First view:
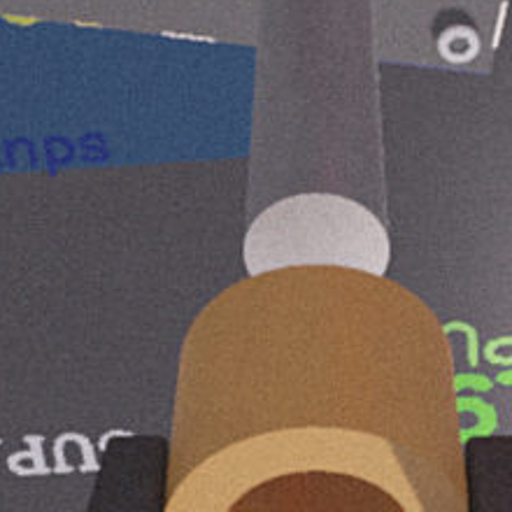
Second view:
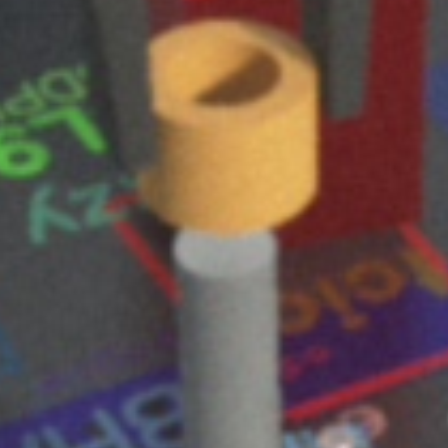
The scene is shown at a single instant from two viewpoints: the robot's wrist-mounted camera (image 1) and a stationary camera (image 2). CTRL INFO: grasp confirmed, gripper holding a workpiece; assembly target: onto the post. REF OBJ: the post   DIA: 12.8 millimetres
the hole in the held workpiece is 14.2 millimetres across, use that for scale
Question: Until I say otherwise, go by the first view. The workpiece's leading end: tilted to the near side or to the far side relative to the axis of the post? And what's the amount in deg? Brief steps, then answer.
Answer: If it were straight, the workpiece would be seen about 45° from end-on
It's seen about 45° from end-on
Its back end leans 45 - 45 = 0°
Answer: 0°
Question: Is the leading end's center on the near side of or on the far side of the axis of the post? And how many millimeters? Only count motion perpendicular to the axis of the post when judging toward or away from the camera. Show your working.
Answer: The first view: leading end at (316, 367), post at (316, 251)
The second view: leading end at (227, 179), post at (225, 246)
Let g be the gap along the axis, d the offset away from the first view's camera, and s the offset to the right in the first view
s ≈ 0.0 mm
In the first view it looks 9.2 mm out along the axis: 0.65 g + 0.76 d = 9.2
In the second view it looks 8.4 mm out along the axis: 0.77 g - 0.59 d + 0.22 s = 8.4
Solving: g = 12.2 mm, d = 1.7 mm
Answer: 1.7 mm to the far side
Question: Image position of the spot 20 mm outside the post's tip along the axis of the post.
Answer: (316, 428)
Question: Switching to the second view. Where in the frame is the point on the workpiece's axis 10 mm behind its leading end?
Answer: (225, 116)
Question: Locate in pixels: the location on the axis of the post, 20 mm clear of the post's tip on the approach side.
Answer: (220, 122)
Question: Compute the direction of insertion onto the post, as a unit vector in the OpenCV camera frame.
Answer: [-0.08, 0.79, 0.60]
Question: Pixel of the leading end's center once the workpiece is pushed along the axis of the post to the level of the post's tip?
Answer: (230, 253)
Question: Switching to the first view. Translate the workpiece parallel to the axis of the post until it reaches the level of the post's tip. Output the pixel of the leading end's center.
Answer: (316, 266)
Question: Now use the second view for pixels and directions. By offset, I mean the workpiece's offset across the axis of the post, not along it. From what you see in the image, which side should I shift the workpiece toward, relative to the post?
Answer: The left
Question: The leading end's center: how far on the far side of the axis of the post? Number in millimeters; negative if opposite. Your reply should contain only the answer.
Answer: -1.6
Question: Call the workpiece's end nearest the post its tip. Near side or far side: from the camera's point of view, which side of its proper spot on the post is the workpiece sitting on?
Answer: Near side
